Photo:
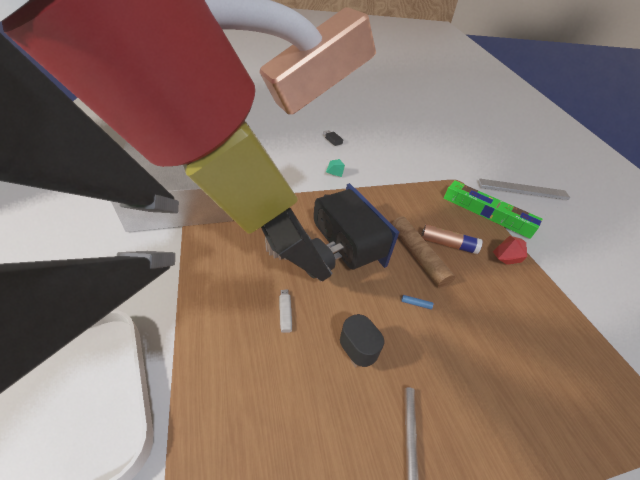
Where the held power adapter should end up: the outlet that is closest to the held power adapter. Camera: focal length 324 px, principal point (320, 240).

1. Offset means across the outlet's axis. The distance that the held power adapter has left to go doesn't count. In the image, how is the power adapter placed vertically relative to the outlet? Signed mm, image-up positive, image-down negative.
+3 mm
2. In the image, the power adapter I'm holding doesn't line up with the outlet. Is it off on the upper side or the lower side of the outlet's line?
upper
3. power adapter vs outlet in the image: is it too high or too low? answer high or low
high
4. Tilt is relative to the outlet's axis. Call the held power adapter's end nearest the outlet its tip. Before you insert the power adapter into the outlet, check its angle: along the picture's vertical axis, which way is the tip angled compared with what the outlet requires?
Up
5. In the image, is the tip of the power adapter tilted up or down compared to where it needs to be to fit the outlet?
up
